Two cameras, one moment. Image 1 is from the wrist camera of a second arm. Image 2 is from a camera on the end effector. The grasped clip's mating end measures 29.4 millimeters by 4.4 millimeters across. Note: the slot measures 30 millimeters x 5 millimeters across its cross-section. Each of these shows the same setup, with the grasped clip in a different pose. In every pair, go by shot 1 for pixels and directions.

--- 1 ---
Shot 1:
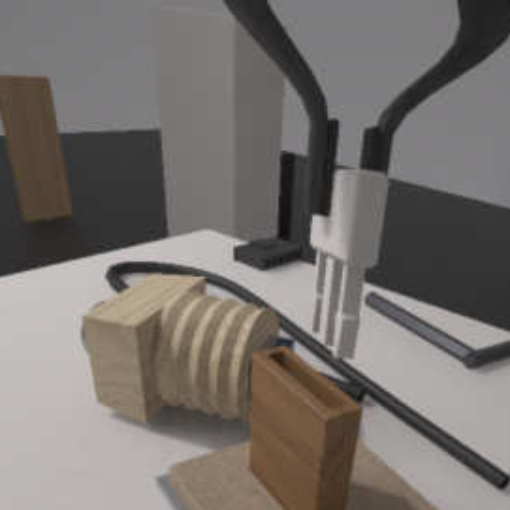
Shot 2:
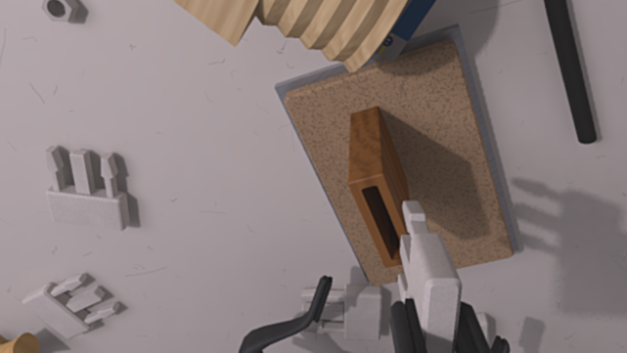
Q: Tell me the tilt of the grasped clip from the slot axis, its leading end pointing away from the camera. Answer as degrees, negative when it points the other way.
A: -12

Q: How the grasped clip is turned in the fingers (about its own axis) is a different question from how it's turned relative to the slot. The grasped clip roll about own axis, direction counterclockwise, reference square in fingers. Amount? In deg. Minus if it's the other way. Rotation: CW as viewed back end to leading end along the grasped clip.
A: 0

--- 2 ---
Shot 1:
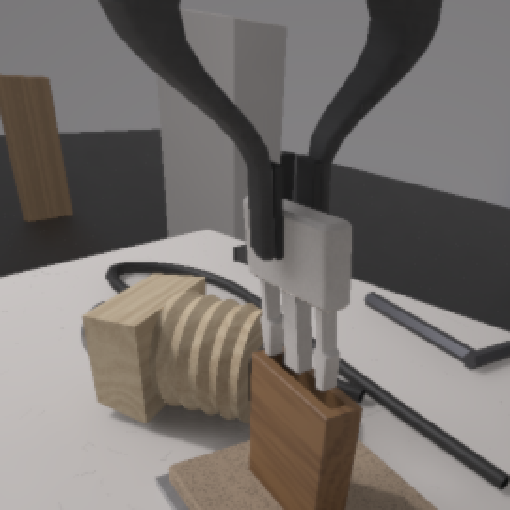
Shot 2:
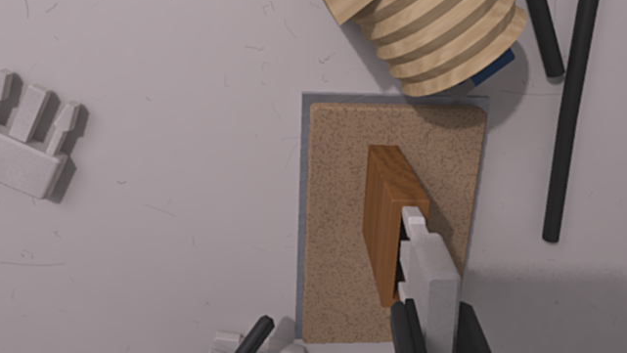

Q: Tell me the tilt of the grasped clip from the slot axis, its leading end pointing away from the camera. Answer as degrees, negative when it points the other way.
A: -1

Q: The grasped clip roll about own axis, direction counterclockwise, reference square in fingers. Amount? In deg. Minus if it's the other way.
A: 0

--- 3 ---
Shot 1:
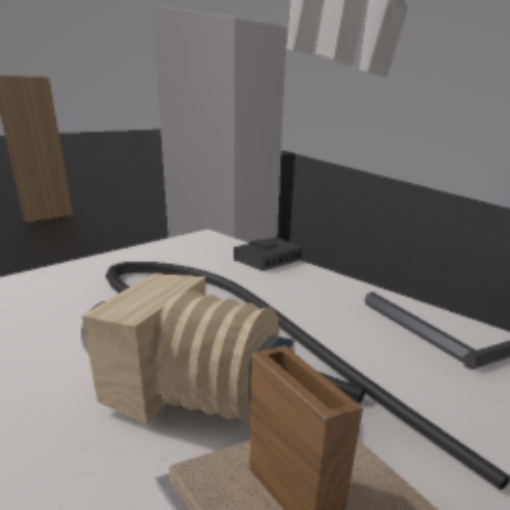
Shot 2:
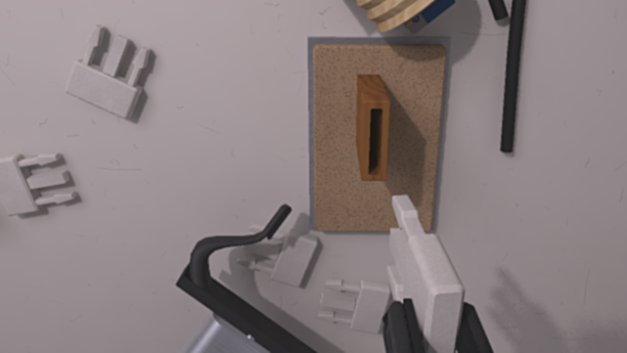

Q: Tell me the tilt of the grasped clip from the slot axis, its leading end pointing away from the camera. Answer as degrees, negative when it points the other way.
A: -1

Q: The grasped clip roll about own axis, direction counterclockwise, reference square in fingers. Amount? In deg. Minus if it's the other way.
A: 0

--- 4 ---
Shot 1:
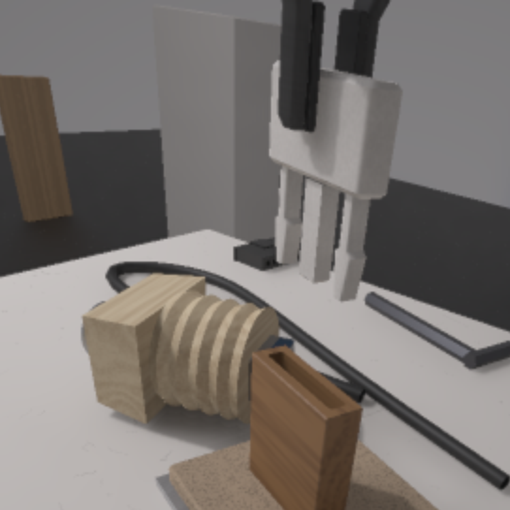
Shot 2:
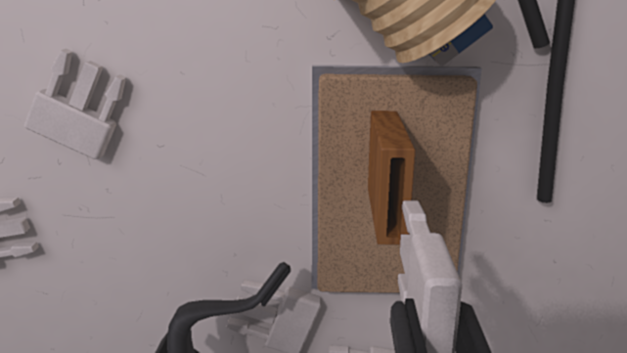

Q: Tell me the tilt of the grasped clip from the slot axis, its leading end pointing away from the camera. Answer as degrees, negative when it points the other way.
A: 0

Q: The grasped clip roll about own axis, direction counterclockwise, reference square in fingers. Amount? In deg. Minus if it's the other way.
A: 0

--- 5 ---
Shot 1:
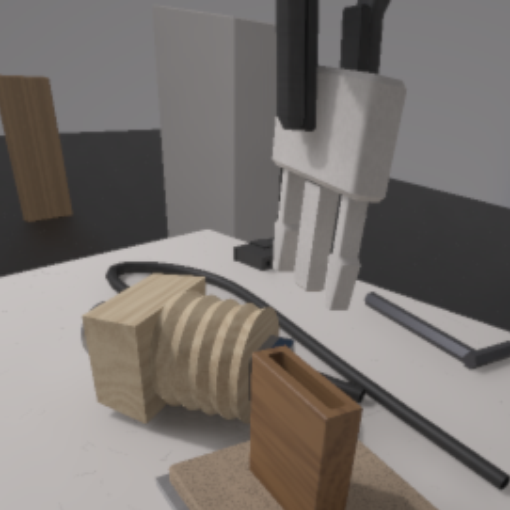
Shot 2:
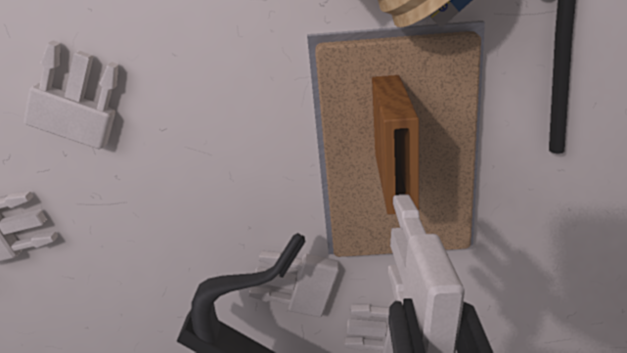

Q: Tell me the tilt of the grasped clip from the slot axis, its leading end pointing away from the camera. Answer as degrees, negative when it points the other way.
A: -3

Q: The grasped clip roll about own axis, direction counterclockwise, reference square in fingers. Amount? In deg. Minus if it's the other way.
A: 0

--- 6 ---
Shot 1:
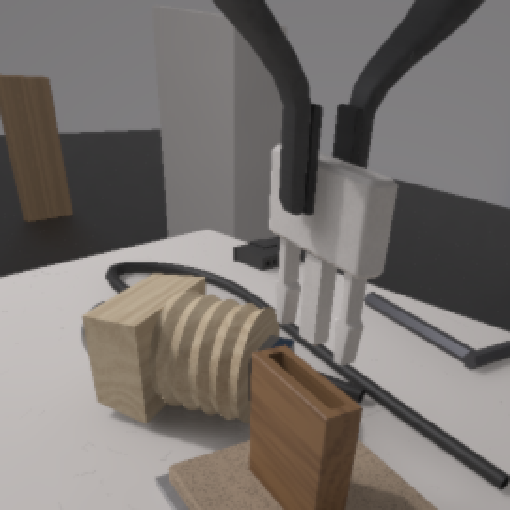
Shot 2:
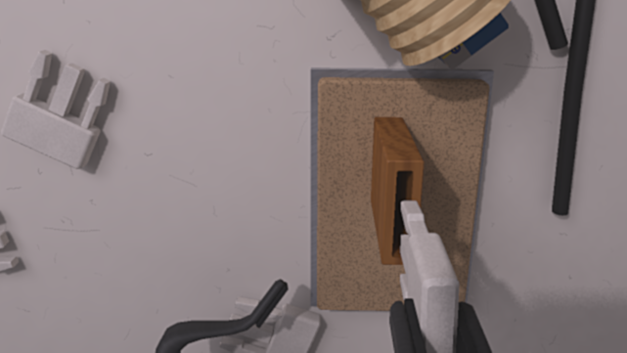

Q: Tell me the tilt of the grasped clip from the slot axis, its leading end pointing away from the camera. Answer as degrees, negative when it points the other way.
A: 0

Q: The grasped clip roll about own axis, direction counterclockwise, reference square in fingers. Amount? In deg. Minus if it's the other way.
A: 3
